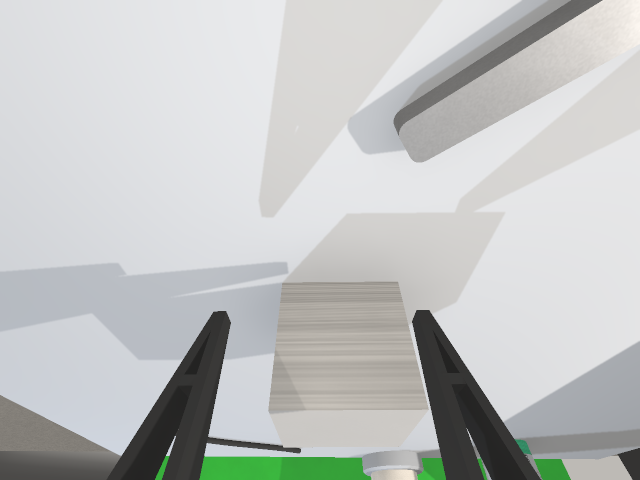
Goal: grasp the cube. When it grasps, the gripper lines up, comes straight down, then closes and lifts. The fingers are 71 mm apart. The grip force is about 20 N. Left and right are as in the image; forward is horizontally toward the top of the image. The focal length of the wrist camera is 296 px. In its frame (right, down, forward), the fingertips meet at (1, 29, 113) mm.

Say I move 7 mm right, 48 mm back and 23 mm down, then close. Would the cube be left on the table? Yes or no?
No

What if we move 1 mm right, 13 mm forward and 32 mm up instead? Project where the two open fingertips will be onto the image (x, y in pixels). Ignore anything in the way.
(194, 395) and (455, 393)

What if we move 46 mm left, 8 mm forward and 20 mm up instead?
(63, 359) and (288, 358)

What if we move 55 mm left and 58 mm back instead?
(147, 377) and (284, 376)
